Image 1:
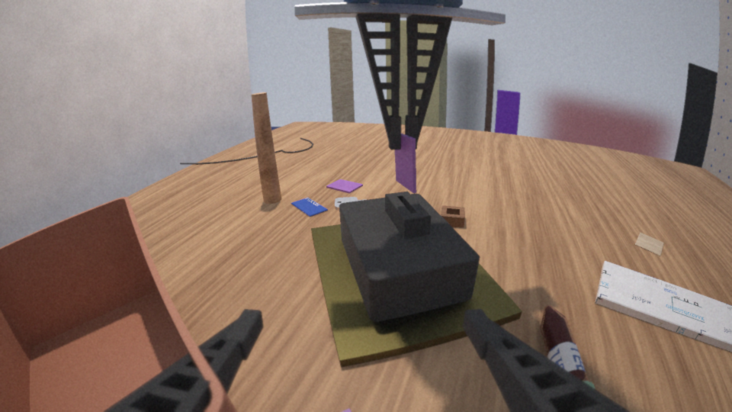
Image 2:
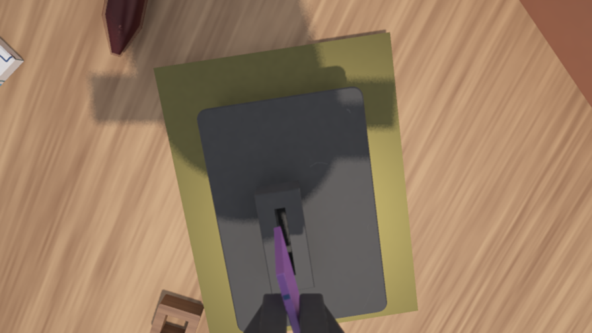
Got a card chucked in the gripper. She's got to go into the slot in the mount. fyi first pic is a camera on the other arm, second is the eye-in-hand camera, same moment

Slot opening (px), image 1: [406, 203]
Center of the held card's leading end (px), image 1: [405, 186]
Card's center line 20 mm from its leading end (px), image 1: [404, 154]
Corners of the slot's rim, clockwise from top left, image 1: [396, 196], [402, 195], [417, 212], [411, 213]
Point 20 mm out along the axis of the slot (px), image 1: [407, 173]
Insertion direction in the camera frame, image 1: [0.03, 0.90, 0.43]
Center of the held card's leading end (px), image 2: [286, 260]
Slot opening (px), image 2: [285, 242]
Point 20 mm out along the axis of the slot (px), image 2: [285, 267]
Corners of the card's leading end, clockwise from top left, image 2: [273, 227], [280, 226], [298, 291], [292, 292]
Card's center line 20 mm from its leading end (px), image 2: [289, 291]
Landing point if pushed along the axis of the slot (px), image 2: [286, 247]
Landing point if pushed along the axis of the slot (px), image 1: [405, 202]
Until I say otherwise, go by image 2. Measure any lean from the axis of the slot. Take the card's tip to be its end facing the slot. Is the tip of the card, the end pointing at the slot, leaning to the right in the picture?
No
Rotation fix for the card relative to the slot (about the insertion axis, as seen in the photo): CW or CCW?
CW
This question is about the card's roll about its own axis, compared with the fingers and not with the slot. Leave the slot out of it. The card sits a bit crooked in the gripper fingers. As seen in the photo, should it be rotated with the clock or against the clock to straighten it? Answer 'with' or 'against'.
with
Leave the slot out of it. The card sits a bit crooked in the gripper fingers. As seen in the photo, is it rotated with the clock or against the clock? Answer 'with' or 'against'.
against
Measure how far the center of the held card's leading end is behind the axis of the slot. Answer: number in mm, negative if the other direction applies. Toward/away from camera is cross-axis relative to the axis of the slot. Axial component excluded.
1.9
